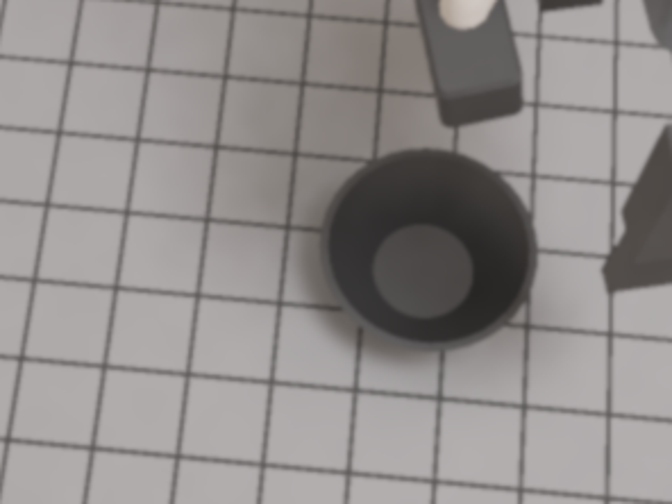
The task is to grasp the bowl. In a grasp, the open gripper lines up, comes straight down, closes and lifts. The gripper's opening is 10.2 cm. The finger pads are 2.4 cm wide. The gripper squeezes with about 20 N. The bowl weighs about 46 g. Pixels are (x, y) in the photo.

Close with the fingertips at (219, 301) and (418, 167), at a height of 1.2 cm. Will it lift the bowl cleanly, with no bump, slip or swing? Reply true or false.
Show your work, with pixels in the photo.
Way in: a finger hits the bowl at (425, 149).
Answer: false
